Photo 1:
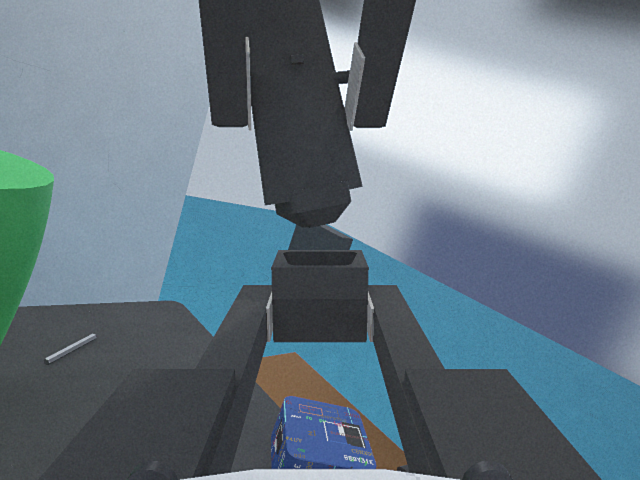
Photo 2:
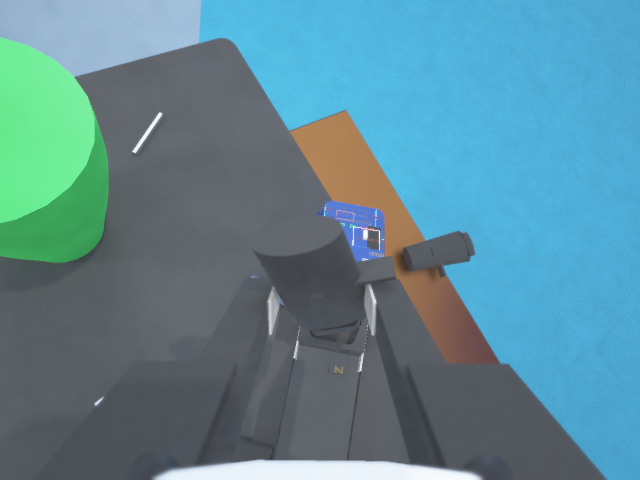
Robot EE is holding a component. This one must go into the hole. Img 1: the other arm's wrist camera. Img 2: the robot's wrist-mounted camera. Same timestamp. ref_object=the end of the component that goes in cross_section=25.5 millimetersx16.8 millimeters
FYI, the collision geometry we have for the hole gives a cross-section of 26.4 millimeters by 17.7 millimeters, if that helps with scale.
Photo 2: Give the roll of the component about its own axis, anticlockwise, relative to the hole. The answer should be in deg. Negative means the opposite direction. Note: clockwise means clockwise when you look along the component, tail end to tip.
18
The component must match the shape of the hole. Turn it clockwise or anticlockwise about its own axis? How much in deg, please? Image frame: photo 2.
18° clockwise
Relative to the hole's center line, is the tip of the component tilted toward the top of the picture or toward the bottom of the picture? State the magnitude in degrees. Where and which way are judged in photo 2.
6° down
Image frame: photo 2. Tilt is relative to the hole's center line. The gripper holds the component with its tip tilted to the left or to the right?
The tip is tilted to the right.
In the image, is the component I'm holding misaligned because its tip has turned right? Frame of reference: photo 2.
Yes
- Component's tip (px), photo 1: (320,224)
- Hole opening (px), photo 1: (320,258)
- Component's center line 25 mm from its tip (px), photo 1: (306,149)
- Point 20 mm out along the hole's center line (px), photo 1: (320,199)
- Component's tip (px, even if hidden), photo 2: (335,317)
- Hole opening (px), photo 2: (334,322)
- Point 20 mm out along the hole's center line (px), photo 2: (336,315)
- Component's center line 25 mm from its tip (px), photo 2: (327,299)
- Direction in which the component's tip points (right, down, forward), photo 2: [0.17, 0.44, 0.88]
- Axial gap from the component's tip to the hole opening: 12 mm
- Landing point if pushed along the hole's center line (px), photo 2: (334,321)
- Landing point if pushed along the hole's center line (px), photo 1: (320,257)
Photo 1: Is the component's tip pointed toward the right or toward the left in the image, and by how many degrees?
Toward the right, 10°
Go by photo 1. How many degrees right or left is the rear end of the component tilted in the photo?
10° left.
